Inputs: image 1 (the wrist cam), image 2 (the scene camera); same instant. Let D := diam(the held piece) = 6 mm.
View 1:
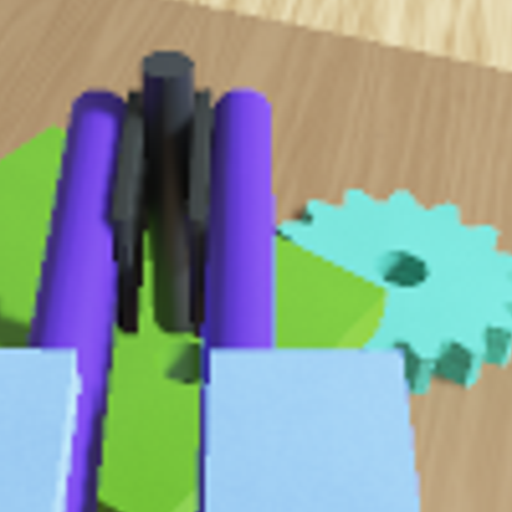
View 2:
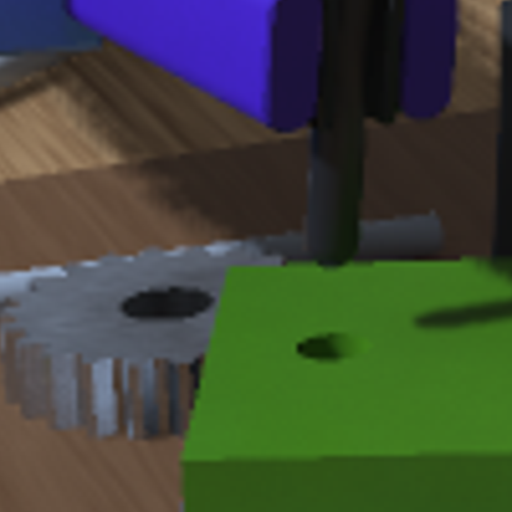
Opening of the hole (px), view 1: [186, 361]
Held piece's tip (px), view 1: [177, 330]
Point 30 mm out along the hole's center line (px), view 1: [209, 177]
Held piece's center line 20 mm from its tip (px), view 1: [171, 202]
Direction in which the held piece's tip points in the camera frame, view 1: [0.00, 0.83, 0.56]
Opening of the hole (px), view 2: [333, 347]
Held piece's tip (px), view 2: [330, 267]
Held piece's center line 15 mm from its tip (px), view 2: [338, 134]
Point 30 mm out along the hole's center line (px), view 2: [317, 83]
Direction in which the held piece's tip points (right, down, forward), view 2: [-0.06, 0.95, 0.30]
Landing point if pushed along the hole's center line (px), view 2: [334, 335]
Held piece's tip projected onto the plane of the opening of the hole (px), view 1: [171, 375]

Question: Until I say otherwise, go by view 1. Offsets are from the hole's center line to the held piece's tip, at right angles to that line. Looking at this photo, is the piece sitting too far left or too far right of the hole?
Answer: It's sitting too far left.

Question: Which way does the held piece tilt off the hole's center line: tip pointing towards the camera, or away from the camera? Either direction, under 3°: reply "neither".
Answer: neither

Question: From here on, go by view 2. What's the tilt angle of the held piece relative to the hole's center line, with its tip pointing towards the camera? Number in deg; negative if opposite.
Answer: +3
